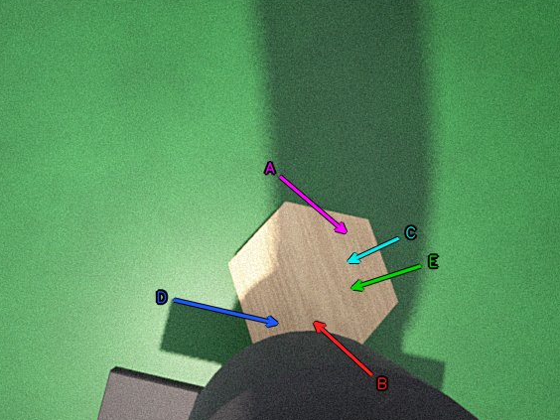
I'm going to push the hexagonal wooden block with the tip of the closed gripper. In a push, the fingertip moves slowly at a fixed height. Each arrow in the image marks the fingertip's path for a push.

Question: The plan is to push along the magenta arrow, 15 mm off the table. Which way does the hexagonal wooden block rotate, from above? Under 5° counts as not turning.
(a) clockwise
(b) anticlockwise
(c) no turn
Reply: a
